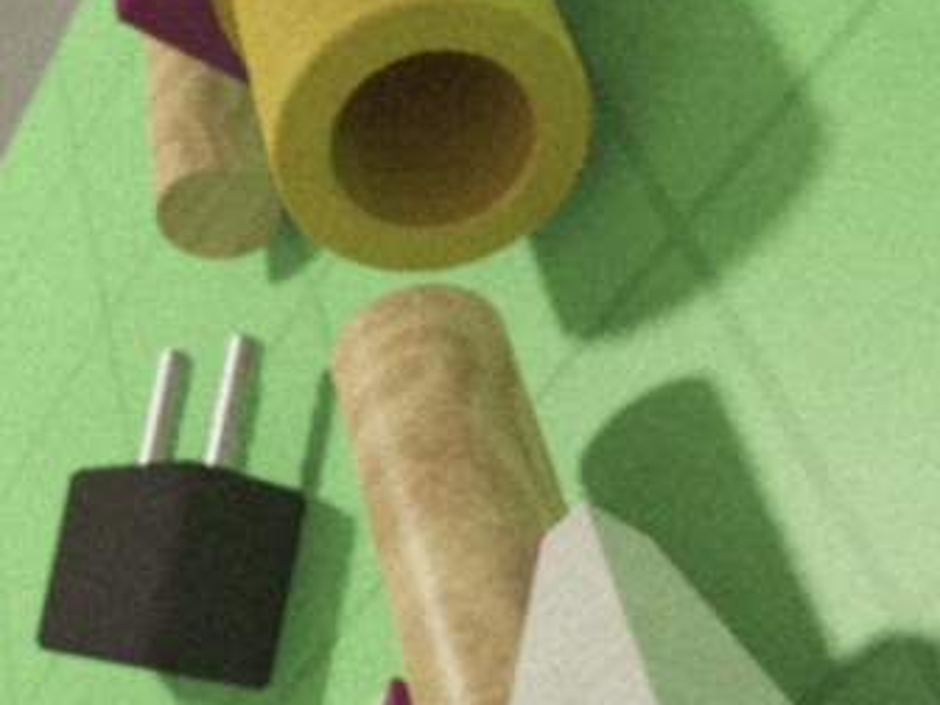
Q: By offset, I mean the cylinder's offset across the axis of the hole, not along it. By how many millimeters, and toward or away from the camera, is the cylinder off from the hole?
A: 8.0 mm away from the camera.
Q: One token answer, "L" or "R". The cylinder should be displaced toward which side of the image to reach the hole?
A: R
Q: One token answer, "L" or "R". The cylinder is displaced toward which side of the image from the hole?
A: L
